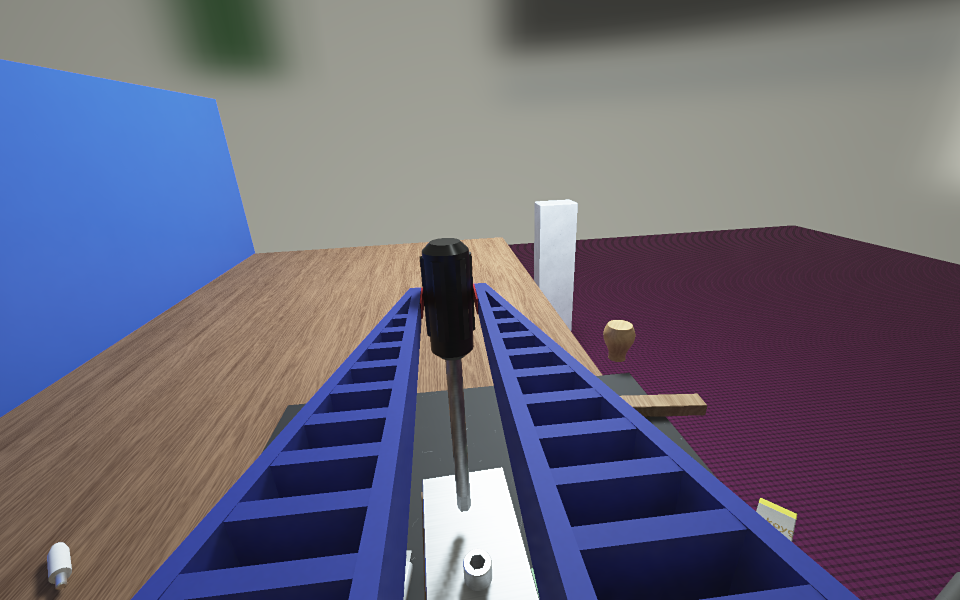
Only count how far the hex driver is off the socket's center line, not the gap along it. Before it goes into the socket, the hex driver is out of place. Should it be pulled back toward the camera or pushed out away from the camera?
Pulled back
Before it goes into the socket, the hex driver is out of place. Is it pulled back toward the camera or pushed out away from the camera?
Pushed out
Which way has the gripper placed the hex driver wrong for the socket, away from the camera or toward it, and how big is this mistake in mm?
Away from the camera, 27.4 mm.
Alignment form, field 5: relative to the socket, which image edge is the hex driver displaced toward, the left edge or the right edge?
Left edge
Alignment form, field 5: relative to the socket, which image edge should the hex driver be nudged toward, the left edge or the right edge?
Right edge
